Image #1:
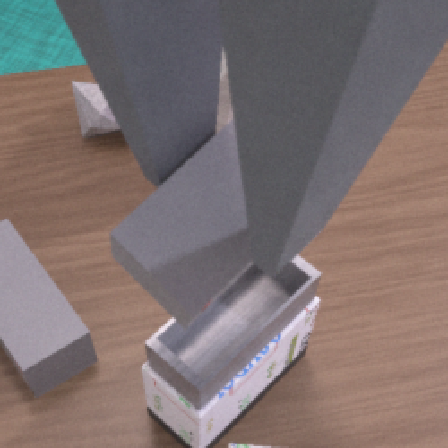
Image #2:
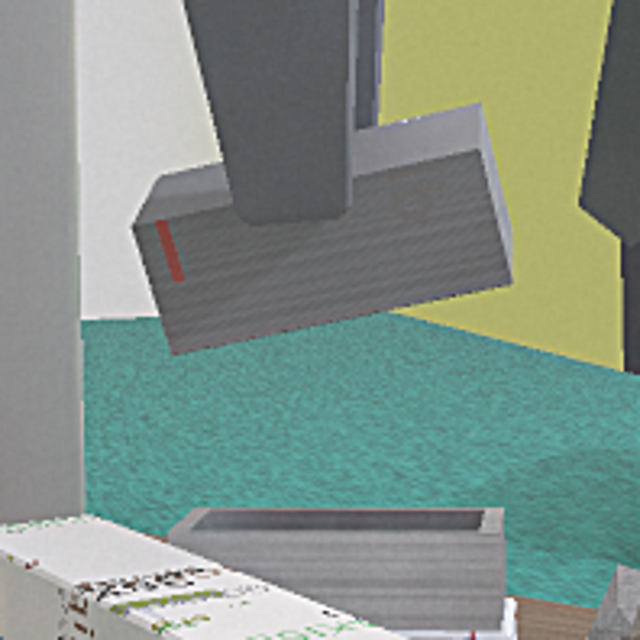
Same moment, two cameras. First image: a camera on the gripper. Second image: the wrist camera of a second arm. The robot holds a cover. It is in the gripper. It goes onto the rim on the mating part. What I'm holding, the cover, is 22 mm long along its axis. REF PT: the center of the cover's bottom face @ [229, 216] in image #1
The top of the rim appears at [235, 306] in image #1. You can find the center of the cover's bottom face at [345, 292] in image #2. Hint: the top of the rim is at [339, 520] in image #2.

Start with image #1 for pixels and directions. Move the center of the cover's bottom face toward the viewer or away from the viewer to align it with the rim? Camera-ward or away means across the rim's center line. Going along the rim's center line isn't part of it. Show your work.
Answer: Image #1: leading end at [229, 216], rim at [235, 306]
Image #2: leading end at [345, 292], rim at [339, 520]
Let g be the gap along the axis, d the offset away from image #1's camera, and s the offset to the right in image #1
s ≈ -3.4 mm
In image #1 it looks 21.2 mm out along the axis: 0.5 g + 0.87 d + 0.01 s = 21.2
In image #2 it looks 35.3 mm out along the axis: 0.98 g + 0.1 d - 0.16 s = 35.3
Solving: g = 35.0 mm, d = 4.3 mm
So: Toward

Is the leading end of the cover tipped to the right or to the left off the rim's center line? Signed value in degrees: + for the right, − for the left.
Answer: -7

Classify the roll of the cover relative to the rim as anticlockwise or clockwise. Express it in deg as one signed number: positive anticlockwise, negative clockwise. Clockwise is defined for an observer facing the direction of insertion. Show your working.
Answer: Across its leading end, its midline runs from [194, 180] to [265, 251]
Matched to the rim, that would run from [194, 180] to [265, 251]
So it's rolled about 0°
So: 0

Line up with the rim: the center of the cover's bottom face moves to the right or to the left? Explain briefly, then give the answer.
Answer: Leading end at [229, 216], rim at [235, 306]
Gap along the axis ≈ 35.0 mm
Pushed straight on, it lands at [224, 292]
Its miss has a component of 12.4 px to the left
Scale that way ≈ 3.62 px/mm
Offset = 12.4 / 3.62 = 3.4 mm
So: Right

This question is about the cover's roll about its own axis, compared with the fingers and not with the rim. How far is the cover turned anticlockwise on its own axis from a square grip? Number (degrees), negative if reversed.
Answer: -2

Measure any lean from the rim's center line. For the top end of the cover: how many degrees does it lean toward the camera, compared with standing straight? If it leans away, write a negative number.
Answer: +20°

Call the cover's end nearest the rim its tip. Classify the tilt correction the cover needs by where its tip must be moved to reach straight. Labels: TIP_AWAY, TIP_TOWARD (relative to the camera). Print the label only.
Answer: TIP_TOWARD
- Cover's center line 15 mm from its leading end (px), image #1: [239, 197]
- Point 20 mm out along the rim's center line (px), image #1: [239, 267]
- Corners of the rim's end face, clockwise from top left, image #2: [167, 532], [194, 508], [504, 508], [499, 533]
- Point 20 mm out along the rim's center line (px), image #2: [336, 391]
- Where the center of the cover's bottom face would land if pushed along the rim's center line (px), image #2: [351, 513]

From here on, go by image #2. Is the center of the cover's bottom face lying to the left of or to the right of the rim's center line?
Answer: Right

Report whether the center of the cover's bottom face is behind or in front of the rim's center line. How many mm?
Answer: 5.2 mm behind
